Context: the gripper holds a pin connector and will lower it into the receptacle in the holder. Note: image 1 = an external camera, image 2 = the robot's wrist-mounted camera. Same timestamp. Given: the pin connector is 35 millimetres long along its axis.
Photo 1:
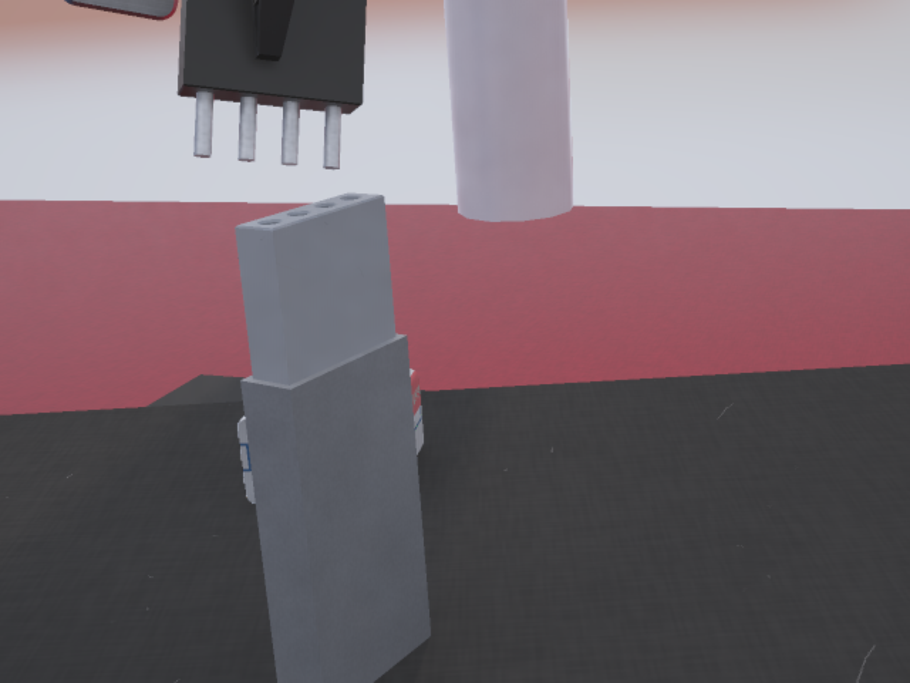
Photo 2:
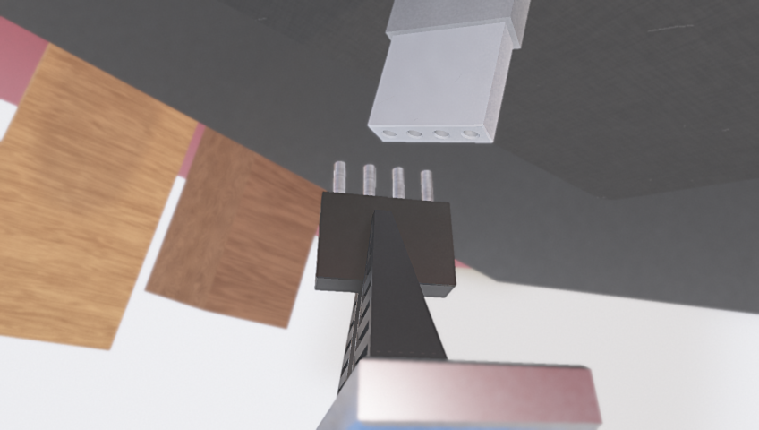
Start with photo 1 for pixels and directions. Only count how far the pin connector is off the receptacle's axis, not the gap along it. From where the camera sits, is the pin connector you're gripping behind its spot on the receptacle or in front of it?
In front

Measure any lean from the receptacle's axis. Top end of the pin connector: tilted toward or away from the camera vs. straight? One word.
away

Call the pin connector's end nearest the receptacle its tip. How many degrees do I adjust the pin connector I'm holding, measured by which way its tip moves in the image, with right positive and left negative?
8°

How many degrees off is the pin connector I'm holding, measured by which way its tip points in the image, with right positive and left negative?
-8°

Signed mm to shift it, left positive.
-7 mm

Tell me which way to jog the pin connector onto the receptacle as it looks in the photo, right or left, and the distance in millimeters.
Right, 7 millimeters
